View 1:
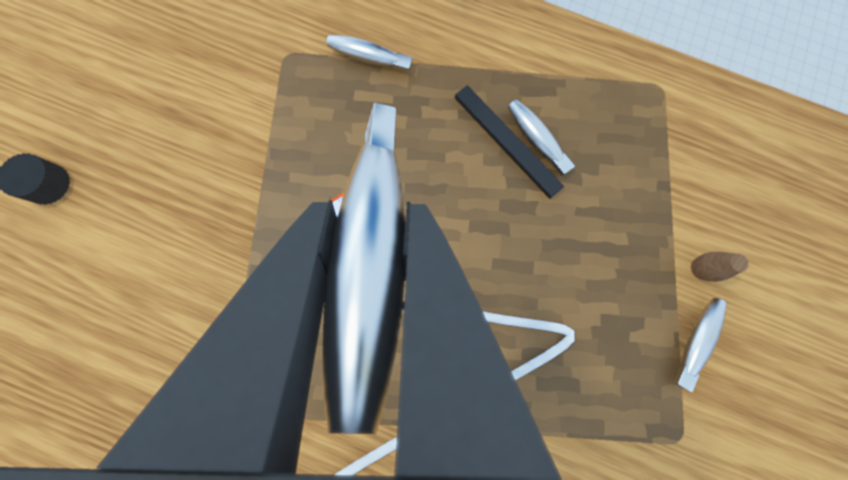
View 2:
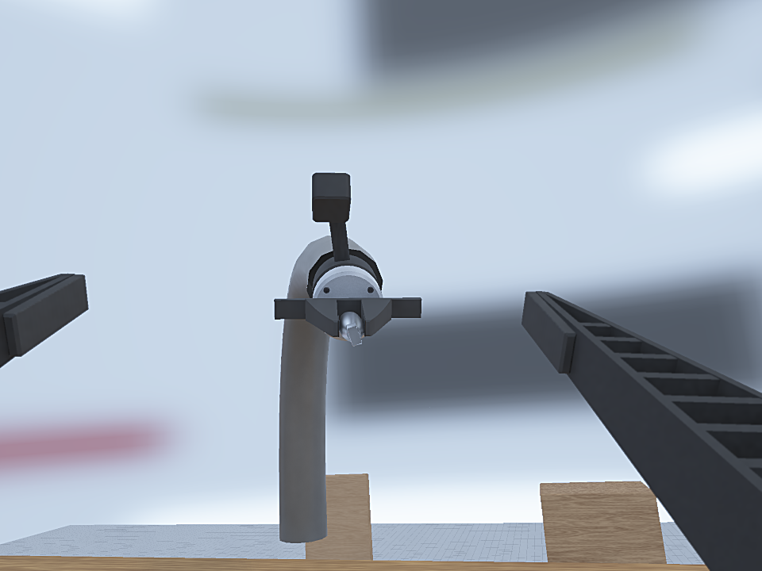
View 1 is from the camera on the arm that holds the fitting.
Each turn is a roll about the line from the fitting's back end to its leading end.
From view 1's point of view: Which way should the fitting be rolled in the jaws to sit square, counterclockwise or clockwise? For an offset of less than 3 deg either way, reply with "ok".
Counterclockwise

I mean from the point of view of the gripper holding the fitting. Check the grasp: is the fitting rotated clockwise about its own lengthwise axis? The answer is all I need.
Yes

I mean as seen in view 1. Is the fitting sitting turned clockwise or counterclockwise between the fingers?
Clockwise

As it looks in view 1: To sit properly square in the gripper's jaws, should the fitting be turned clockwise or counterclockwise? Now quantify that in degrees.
Counterclockwise, 18 deg
